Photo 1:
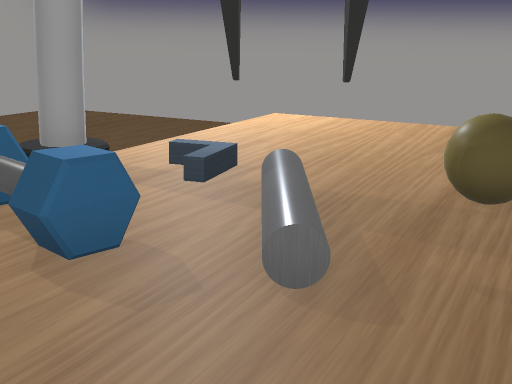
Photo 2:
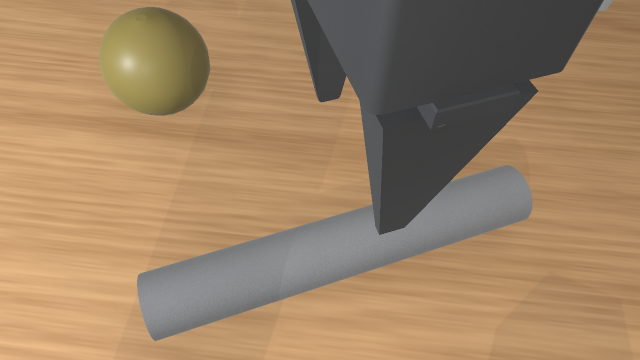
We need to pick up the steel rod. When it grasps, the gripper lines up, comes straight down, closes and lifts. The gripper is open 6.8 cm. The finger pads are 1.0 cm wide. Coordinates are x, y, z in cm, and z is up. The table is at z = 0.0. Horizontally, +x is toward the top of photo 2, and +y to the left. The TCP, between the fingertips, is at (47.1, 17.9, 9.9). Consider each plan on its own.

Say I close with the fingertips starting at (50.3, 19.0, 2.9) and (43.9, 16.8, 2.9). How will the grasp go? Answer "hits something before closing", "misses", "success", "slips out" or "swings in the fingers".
slips out

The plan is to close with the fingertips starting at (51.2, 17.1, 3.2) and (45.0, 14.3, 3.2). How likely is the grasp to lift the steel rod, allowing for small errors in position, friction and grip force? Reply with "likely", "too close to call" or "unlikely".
unlikely

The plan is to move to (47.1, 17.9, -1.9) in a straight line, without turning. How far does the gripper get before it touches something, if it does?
About 10.0 cm

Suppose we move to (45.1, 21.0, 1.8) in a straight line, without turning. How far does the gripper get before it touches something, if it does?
All the way

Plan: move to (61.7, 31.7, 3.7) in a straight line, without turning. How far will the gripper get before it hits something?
About 13.1 cm
